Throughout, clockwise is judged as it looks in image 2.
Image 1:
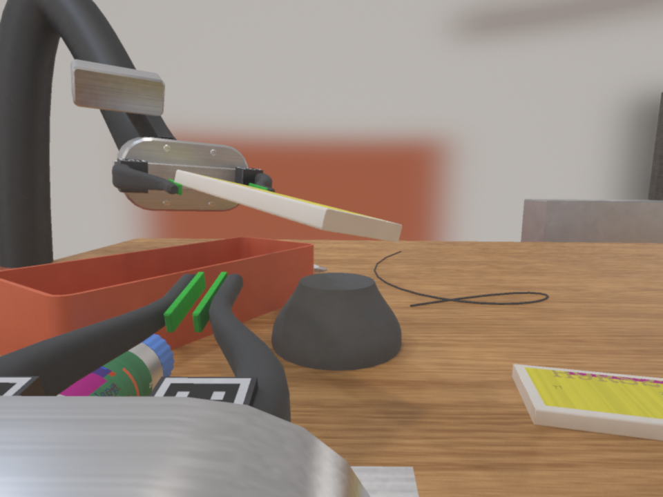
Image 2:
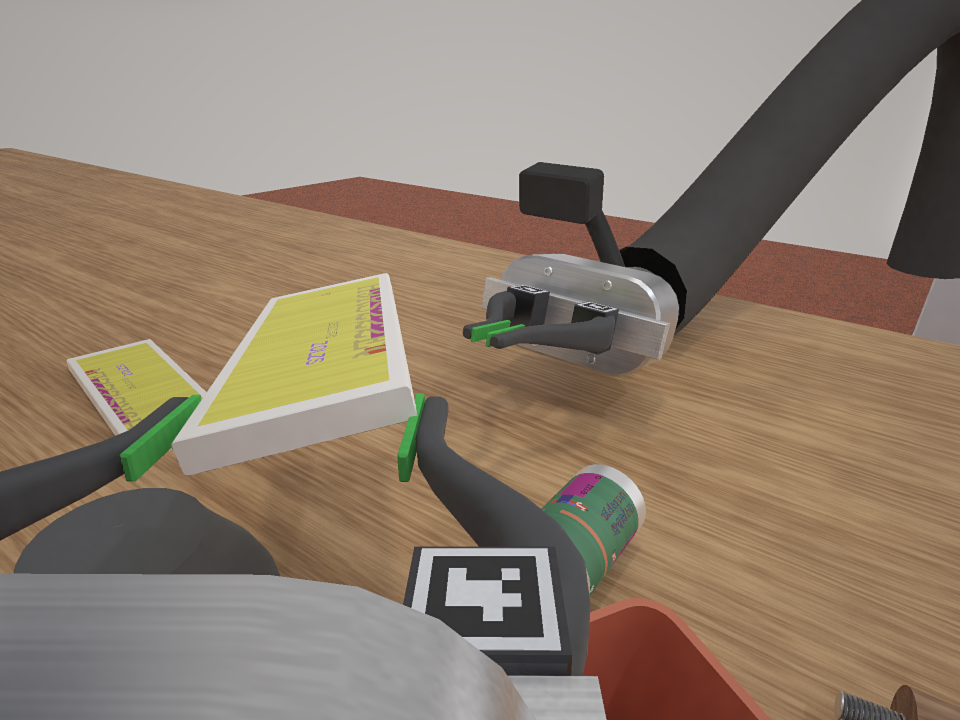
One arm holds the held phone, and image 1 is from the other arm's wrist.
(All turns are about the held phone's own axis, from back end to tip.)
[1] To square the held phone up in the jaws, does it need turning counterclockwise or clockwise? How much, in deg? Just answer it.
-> clockwise, 10 deg

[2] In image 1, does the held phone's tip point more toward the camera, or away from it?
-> toward

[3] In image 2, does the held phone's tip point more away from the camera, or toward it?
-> away
